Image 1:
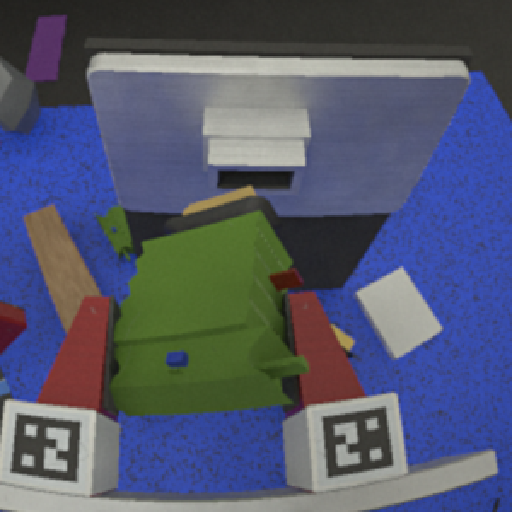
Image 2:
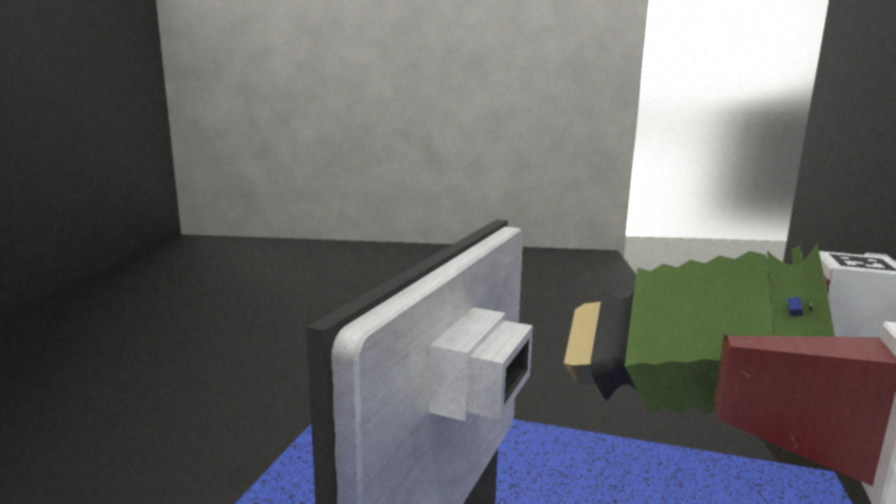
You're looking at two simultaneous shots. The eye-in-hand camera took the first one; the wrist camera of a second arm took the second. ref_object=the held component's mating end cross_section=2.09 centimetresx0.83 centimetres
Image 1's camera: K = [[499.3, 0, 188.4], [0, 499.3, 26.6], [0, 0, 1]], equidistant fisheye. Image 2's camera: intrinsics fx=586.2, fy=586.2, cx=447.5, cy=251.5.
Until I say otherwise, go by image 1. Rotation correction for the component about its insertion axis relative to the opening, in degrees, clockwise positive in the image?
+30

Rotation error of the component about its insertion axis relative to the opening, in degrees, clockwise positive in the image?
-30

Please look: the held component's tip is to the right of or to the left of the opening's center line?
left

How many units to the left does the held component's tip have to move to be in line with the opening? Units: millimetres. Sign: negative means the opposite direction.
-8.7

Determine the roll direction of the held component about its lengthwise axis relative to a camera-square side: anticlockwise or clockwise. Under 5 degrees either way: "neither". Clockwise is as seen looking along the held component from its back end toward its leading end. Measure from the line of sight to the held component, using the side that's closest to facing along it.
anticlockwise

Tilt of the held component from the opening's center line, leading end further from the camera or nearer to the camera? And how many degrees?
19 degrees further

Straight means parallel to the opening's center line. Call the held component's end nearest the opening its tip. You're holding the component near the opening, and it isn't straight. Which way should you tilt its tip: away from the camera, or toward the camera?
toward

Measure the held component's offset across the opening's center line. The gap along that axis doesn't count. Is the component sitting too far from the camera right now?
No

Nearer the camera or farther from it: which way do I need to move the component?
Farther from it.

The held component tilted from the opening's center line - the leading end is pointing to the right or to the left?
right

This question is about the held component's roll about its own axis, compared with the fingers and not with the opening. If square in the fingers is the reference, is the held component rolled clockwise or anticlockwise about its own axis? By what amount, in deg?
28 degrees anticlockwise

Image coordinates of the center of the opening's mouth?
(255, 180)

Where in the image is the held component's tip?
(225, 204)

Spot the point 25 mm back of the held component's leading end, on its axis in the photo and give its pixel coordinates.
(212, 273)

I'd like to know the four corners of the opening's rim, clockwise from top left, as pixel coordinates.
(220, 171), (291, 172), (287, 188), (220, 187)

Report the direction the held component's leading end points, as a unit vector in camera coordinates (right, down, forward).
[0.17, -0.37, 0.91]

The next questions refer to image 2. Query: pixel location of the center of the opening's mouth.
(517, 369)

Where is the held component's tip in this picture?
(574, 343)

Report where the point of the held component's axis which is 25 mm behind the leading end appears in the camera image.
(670, 335)

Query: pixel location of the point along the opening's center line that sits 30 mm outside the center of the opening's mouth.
(618, 390)

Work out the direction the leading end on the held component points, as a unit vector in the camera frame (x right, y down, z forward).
[-0.83, 0.16, 0.54]

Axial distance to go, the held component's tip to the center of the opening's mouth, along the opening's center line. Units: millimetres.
18.4 mm

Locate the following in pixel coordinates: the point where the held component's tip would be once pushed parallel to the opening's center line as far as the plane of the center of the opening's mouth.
(509, 332)

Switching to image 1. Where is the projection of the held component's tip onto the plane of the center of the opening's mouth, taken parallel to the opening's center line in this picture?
(226, 150)

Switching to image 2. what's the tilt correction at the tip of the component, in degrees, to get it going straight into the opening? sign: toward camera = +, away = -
+14°

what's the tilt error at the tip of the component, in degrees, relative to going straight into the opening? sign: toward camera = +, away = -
-14°
